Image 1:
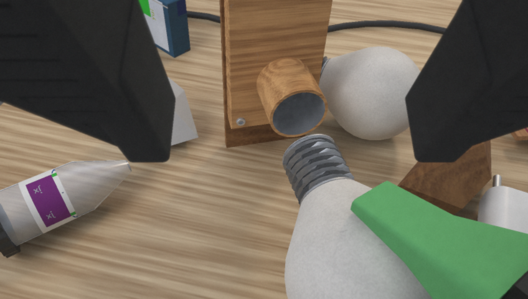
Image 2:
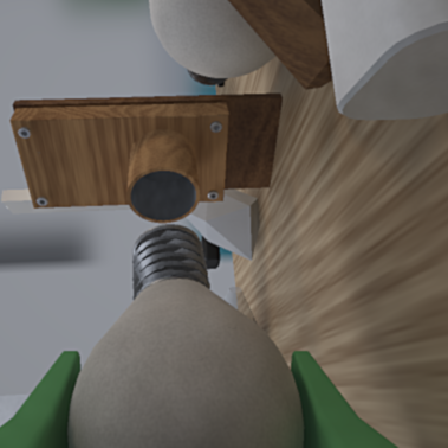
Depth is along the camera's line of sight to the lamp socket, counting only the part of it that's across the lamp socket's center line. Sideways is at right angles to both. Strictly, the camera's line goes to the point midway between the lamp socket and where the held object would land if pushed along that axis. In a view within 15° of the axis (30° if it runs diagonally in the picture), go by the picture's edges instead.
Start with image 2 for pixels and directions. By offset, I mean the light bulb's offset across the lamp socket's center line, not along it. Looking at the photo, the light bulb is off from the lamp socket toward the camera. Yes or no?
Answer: No
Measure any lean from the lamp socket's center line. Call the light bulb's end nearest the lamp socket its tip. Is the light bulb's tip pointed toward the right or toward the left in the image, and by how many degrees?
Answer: Toward the left, 3°
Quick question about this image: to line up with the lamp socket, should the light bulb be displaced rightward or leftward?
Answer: It should be displaced leftward.
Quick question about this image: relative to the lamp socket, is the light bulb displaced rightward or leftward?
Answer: It's displaced rightward.
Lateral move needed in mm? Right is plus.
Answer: -1 mm
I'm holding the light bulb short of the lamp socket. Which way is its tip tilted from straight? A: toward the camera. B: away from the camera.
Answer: B
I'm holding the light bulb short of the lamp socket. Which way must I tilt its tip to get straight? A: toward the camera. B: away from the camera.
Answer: A
